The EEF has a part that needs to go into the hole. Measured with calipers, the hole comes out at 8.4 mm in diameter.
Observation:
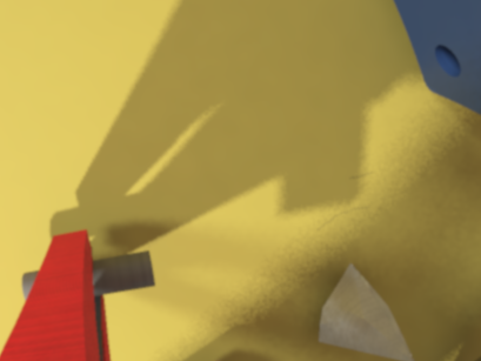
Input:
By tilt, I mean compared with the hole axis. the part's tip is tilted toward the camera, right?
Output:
no

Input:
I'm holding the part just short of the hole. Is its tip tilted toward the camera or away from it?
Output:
Away from the camera.

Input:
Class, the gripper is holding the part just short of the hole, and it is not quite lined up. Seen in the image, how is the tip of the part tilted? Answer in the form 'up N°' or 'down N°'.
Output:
down 24°
